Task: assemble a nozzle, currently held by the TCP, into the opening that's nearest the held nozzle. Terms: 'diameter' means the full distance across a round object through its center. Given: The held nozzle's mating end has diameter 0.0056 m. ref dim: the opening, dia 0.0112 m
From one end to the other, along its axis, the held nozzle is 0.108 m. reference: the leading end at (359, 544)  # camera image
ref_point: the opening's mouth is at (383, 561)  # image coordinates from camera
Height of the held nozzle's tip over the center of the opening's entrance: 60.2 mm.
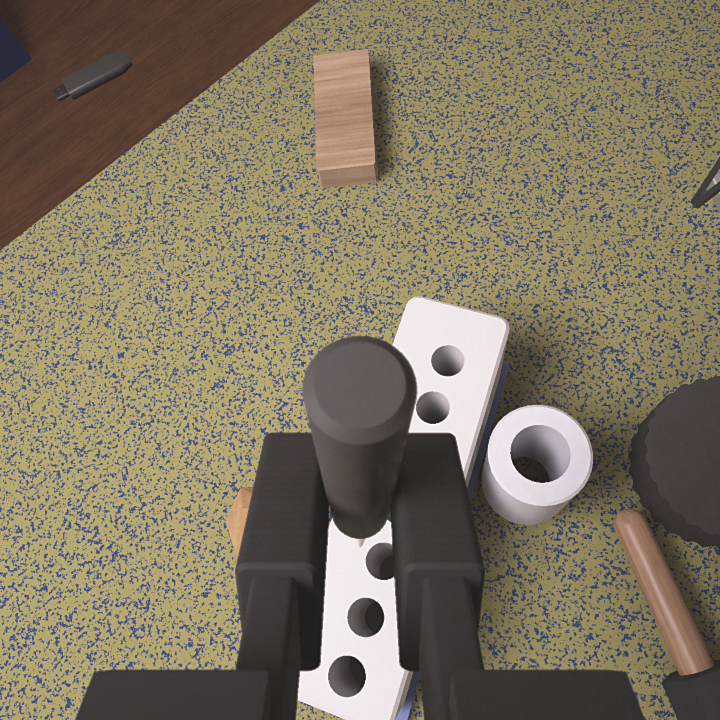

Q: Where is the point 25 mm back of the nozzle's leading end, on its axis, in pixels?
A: (359, 529)

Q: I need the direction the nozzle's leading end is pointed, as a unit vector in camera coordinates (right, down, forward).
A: [0.00, 0.37, 0.93]

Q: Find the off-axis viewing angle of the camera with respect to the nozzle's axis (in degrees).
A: 7

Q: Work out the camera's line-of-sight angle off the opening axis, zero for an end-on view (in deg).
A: 7

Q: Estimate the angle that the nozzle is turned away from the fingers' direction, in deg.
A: 49

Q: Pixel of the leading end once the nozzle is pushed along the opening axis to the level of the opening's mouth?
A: (383, 564)

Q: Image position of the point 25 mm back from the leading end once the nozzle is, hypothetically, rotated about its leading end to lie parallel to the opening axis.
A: (344, 532)

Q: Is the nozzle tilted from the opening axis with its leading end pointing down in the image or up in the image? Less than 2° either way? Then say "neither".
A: neither

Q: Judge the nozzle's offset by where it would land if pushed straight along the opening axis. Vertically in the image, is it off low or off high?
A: Low

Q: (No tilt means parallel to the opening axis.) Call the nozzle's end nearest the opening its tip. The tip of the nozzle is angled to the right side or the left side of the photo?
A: It is angled to the left side.

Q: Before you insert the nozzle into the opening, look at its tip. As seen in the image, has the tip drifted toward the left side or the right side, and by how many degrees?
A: The left side, 7 degrees

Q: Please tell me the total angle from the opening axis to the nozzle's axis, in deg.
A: 7
